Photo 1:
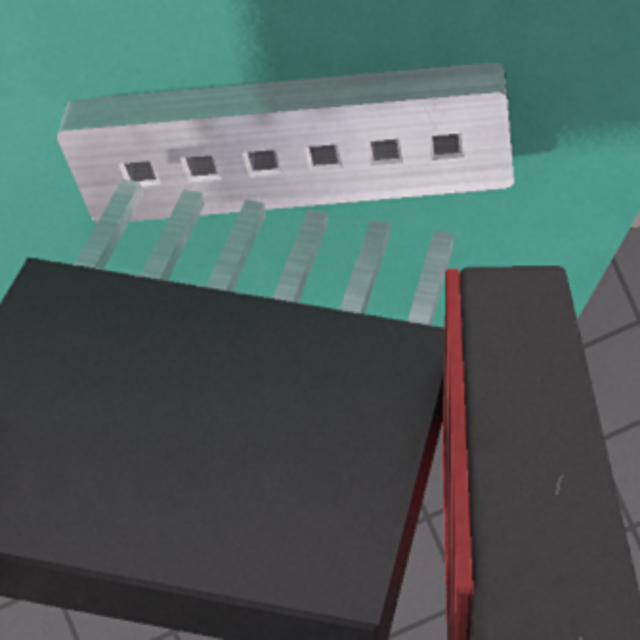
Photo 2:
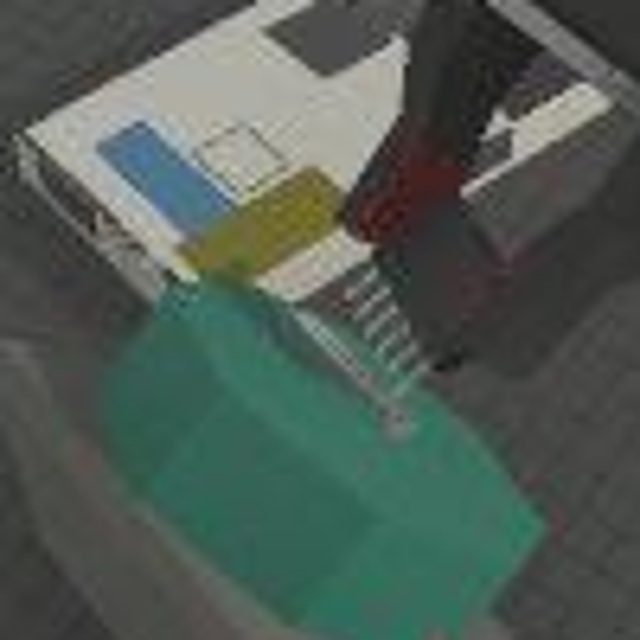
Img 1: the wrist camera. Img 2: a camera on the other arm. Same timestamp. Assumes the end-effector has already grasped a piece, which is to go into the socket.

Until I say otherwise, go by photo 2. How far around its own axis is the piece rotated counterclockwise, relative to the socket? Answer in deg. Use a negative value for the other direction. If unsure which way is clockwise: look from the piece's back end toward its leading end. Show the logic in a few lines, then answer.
Across its leading end, its midline runs from [345, 296] to [397, 395]
Matched to the socket, that would run from [341, 294] to [401, 396]
So it's rolled about 7° clockwise
=> -7
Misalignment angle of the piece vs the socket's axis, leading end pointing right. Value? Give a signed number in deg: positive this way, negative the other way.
-12
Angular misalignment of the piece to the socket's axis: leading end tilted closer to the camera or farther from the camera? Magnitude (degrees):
Farther, 6 degrees
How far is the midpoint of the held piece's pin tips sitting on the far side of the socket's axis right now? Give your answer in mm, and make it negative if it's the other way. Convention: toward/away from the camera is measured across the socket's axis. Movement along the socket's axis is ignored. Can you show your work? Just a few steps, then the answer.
Photo 2: leading end at [371, 344], socket at [354, 366]
Photo 1: leading end at [286, 212], socket at [293, 160]
Let g be the gap along the axis, d the offset away from photo 2's camera, and s the offset to the right in photo 2
s ≈ 0.1 mm
In photo 2 it looks 5.8 mm out along the axis: 0.96 g + 0.26 d = 5.8
In photo 1 it looks -0.1 mm across the axis (right is positive): 0.71 d - 0.71 s = -0.1
Solving: g = 6.1 mm, d = 0.0 mm
=> 0.0
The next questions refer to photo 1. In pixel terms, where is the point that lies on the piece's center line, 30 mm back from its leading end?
[142, 560]
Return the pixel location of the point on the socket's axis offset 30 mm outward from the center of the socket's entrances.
[262, 475]
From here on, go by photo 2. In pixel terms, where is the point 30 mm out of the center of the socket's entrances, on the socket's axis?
[439, 253]
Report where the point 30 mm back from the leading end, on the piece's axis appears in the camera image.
[478, 254]
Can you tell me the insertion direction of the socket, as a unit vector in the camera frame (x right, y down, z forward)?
[-0.56, 0.74, 0.37]
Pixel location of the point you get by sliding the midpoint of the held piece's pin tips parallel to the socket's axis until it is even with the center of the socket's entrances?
[354, 366]
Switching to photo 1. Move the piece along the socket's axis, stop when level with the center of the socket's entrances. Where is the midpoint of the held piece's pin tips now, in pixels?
[291, 160]
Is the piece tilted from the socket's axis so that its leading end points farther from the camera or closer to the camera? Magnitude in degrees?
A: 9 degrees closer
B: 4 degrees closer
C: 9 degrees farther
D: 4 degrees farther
B
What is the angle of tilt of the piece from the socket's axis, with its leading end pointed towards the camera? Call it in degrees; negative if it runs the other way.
4
